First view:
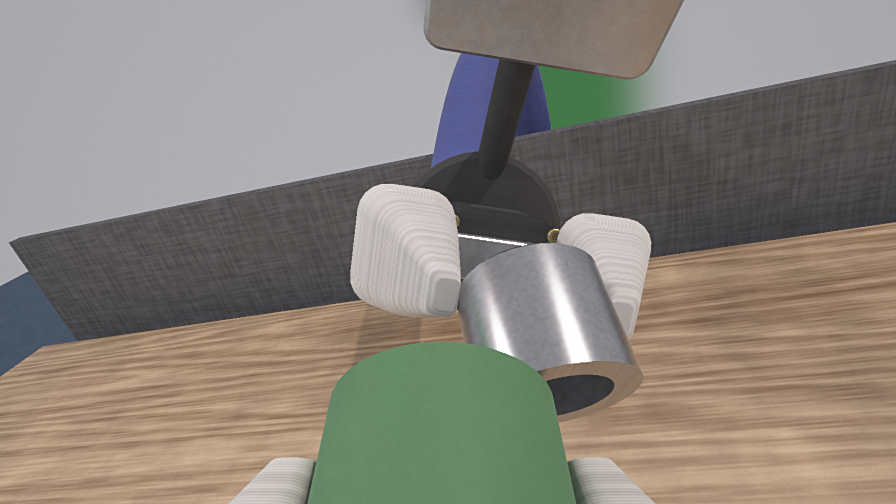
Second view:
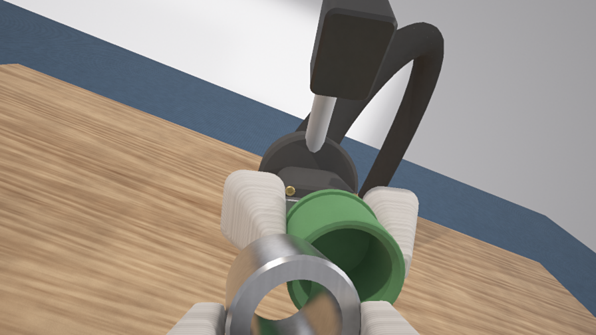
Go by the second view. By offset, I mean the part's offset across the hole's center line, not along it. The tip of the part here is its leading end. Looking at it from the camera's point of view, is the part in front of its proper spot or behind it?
front

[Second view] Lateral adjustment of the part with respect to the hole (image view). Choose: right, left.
Right

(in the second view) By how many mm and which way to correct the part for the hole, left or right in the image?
21.6 mm right

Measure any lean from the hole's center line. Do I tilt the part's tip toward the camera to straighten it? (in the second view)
Yes.

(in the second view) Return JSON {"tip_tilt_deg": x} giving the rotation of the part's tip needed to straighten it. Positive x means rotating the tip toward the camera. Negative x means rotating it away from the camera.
{"tip_tilt_deg": 10}

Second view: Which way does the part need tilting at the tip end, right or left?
Right
